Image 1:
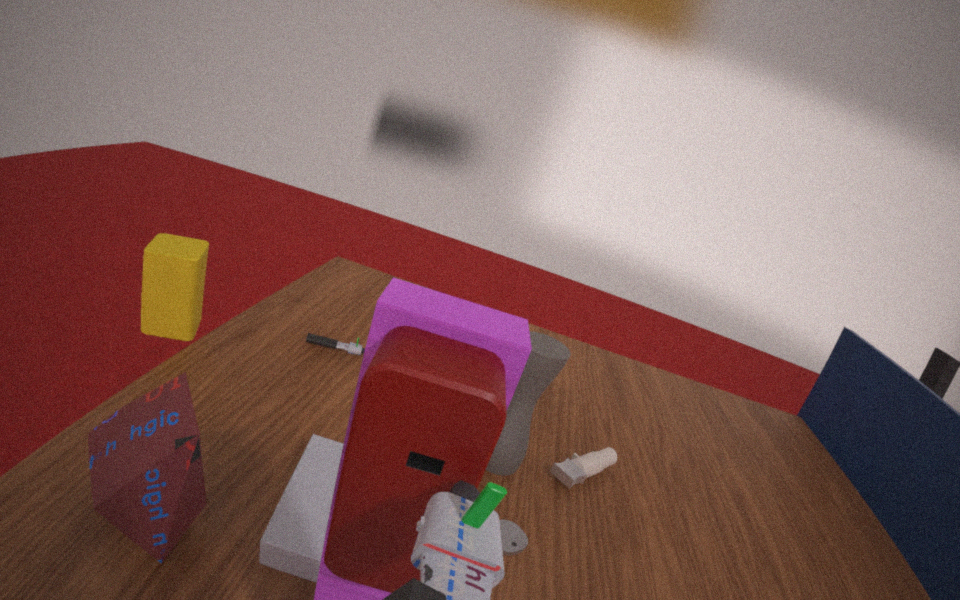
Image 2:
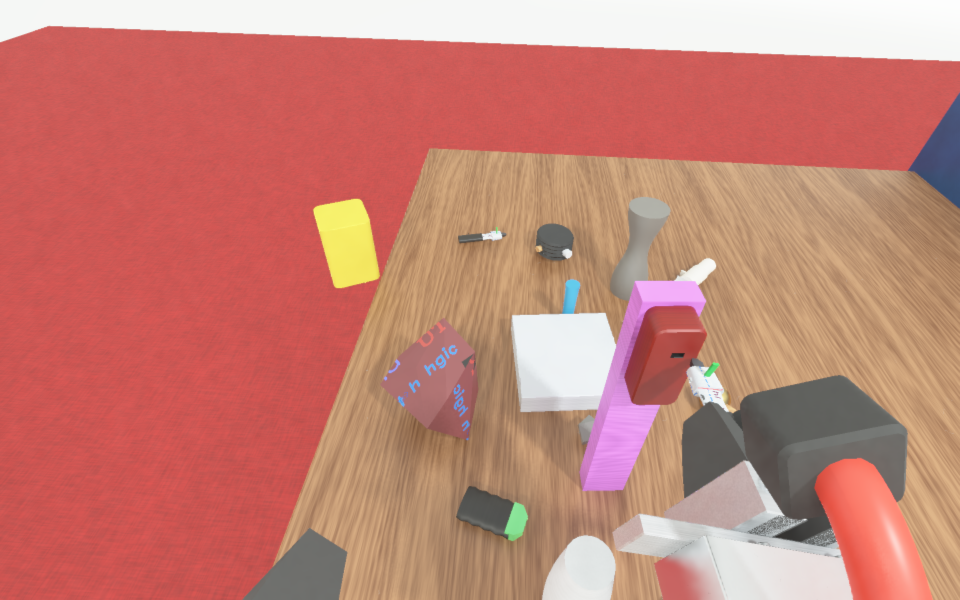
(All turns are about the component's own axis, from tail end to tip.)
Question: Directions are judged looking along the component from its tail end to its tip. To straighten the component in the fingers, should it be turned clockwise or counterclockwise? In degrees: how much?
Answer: clockwise, 12.7°
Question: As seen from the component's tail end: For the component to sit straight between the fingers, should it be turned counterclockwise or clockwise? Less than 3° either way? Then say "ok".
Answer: clockwise
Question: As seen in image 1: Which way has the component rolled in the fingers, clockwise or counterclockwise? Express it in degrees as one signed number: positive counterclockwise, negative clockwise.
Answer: 12.7
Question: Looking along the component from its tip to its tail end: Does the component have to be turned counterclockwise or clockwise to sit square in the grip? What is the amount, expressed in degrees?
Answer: counterclockwise, 12.7°
